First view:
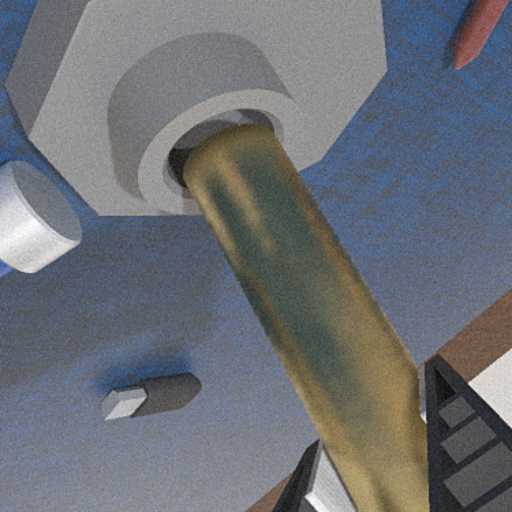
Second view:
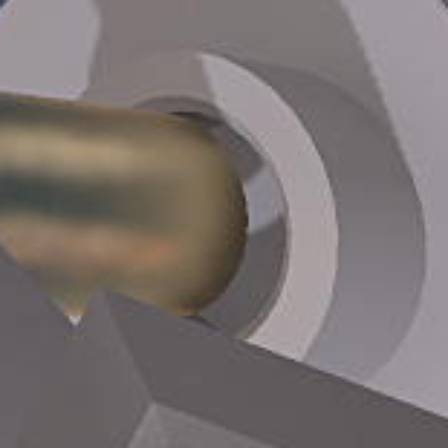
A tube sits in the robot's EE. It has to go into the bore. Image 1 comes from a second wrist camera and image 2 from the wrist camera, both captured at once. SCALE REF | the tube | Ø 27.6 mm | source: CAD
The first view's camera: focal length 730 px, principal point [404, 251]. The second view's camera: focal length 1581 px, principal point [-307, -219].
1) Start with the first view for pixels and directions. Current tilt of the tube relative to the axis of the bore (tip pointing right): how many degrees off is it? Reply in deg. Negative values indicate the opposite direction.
0.5
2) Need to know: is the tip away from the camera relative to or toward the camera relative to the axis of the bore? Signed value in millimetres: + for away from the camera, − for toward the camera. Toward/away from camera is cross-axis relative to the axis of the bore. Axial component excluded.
2.6
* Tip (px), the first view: [231, 160]
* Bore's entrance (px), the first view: [225, 156]
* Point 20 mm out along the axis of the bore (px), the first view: [257, 211]
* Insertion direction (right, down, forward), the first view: [-0.51, -0.77, 0.38]
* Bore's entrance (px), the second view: [175, 224]
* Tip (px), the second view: [158, 213]
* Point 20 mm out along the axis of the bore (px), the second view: [81, 219]
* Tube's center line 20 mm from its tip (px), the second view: [65, 207]
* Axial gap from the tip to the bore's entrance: 0.3 mm
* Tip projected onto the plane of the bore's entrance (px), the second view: [160, 213]
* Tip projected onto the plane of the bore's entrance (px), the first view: [231, 159]
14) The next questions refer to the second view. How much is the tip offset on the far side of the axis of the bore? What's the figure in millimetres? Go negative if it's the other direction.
2.4
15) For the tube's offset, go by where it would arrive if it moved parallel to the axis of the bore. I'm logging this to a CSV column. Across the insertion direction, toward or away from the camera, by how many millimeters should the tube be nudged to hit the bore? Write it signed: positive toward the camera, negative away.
2.4
